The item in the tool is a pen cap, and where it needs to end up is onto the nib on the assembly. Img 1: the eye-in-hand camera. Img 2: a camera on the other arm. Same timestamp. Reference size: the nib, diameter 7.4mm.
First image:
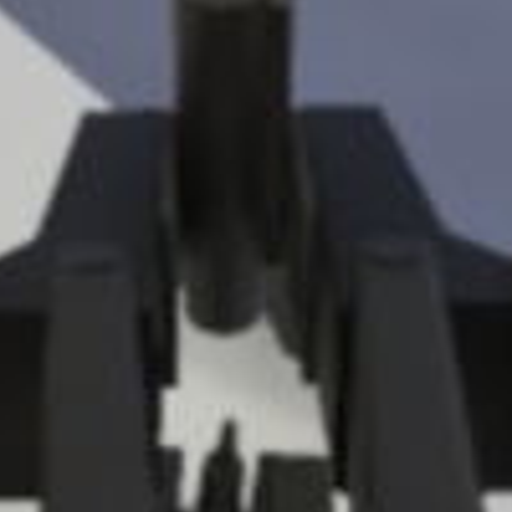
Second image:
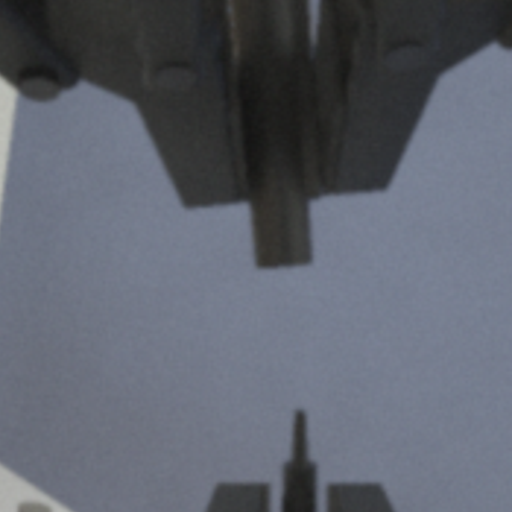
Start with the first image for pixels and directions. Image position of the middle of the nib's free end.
(229, 424)
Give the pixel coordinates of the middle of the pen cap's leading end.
(223, 307)
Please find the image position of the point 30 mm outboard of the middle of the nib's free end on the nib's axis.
(249, 282)
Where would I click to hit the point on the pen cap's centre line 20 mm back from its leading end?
(222, 195)
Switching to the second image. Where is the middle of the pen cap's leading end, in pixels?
(284, 266)
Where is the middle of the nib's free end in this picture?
(300, 410)
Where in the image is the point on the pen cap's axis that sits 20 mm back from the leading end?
(274, 139)
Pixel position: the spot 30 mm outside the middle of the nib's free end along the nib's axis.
(301, 238)
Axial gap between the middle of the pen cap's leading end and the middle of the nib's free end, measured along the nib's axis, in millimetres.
25.3 mm
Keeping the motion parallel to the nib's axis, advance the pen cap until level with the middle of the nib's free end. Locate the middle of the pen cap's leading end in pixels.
(284, 410)
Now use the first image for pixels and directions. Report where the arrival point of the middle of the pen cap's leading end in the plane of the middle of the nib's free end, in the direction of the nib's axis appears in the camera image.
(208, 424)
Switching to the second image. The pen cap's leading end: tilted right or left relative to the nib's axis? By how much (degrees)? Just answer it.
5 deg right
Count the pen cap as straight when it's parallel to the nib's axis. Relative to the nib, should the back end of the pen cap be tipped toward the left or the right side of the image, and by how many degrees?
Toward the right side, 5 degrees
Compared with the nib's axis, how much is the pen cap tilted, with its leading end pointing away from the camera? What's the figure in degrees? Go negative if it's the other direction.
0
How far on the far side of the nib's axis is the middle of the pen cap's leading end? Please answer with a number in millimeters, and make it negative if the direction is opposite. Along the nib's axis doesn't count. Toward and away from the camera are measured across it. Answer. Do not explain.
-0.3
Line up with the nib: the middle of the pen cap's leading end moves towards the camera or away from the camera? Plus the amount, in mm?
0.3 mm away
